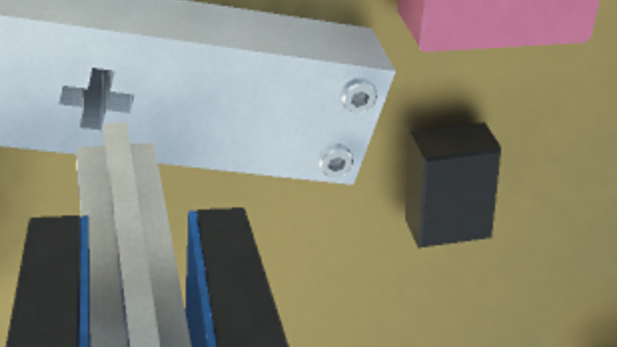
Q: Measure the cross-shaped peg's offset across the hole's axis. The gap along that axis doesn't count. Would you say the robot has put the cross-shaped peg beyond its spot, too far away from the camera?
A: No

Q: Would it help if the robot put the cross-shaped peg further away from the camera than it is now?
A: Yes

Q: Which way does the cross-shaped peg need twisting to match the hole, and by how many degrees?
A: Clockwise, 11°

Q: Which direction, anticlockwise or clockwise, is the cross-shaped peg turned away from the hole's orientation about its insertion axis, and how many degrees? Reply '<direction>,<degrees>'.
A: anticlockwise,11

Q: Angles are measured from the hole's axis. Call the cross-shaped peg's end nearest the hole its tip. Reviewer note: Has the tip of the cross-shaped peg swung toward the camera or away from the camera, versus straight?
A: The tip has swung 2° toward the camera.

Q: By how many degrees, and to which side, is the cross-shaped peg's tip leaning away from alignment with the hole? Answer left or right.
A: 2 degrees, left

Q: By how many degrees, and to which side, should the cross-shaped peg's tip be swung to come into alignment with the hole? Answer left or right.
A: 2 degrees, right

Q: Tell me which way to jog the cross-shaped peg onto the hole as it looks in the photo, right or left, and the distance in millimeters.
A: Left, 2 millimeters

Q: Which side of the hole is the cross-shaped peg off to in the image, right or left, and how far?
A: Right, 2 mm
